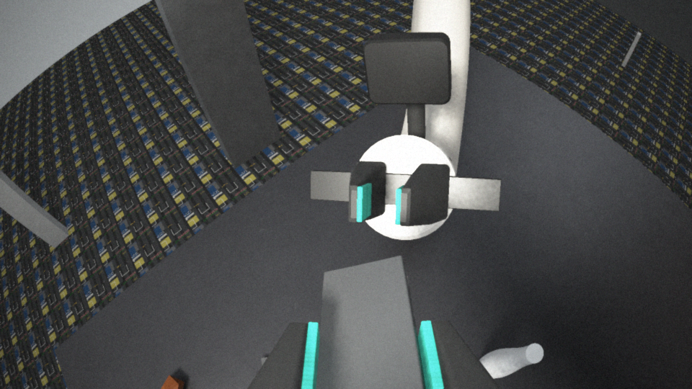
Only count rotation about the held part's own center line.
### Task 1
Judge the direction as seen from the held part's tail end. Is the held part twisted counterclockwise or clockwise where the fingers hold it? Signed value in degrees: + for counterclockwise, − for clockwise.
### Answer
16.4
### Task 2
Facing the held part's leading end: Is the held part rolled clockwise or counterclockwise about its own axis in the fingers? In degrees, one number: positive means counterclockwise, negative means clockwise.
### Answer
-16.4
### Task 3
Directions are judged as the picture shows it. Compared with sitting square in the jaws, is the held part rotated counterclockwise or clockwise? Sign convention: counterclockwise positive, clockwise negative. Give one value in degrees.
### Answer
16.4
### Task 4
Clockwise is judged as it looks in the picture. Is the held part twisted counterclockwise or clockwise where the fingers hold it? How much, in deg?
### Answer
counterclockwise, 16.4°
